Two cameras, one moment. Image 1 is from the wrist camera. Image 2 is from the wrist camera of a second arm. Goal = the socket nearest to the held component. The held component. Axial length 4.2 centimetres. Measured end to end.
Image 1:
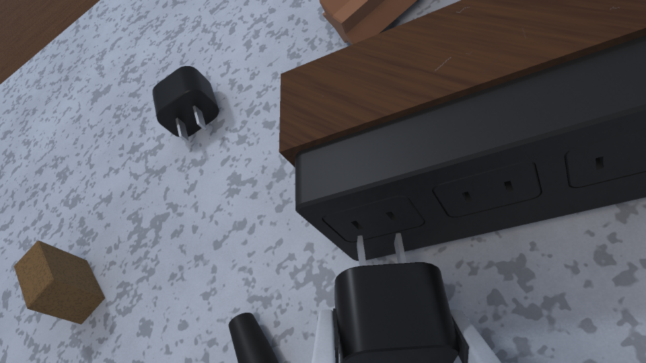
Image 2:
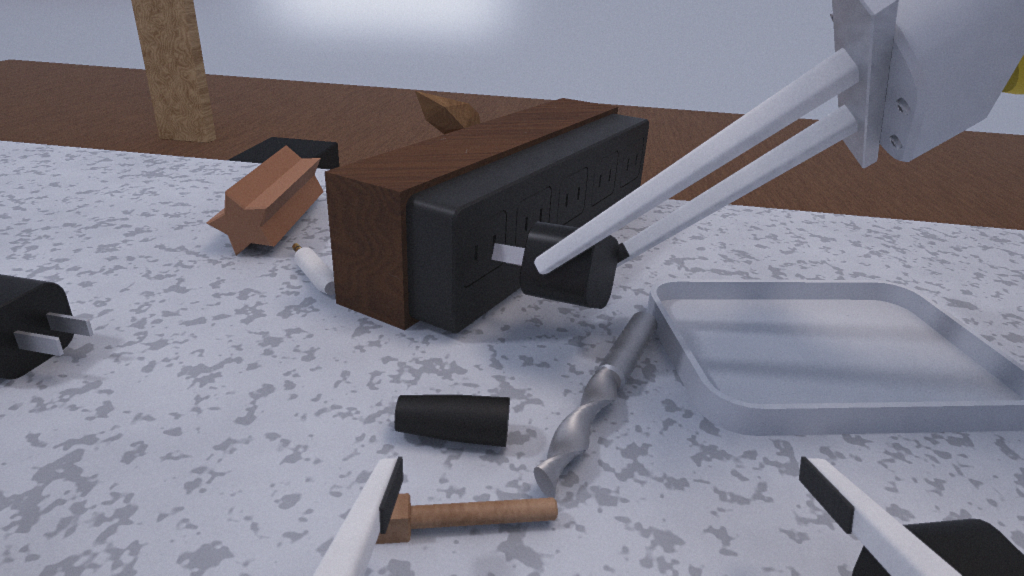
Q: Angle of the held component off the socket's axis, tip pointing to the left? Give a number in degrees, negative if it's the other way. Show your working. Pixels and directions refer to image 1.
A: Tip at (378, 238)
30 mm back along its center line: (392, 325)
If it were straight, that would be at (387, 329)
The difference has a component of 5.0 px to the right
At about 3.38 px/mm, that's 5.0 / 3.38 = 1.5 mm
Its rear end leans asin(1.5 / 30) = 3° that way, so its tip points to the left
=> 3
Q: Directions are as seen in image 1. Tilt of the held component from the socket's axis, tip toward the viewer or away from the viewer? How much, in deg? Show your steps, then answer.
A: Tip at (378, 238)
30 mm back along its center line: (392, 325)
If it were straight, that would be at (387, 329)
The difference has a component of 2.6 px toward the viewer
At about 0.93 px/mm, that's 2.6 / 0.93 = 2.8 mm
Its rear end leans asin(2.8 / 30) = 5° that way, so its tip points away from the viewer
=> 5 deg away
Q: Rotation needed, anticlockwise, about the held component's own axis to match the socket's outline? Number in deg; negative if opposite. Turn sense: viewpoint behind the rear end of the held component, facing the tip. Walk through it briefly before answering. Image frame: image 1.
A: Across its tip, its midline runs from (357, 239) to (399, 237)
Matched to the socket, that would run from (358, 244) to (398, 232)
So it's rolled about 27° clockwise
=> 27
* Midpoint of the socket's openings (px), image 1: (374, 220)
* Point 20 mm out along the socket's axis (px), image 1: (379, 276)
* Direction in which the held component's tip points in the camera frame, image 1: [-0.07, -0.78, 0.62]
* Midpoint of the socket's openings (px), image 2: (485, 248)
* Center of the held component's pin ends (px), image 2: (500, 253)
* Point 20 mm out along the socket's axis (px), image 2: (529, 261)
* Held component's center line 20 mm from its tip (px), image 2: (548, 261)
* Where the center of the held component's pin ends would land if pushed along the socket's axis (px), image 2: (486, 249)
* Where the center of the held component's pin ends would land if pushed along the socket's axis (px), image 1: (376, 221)
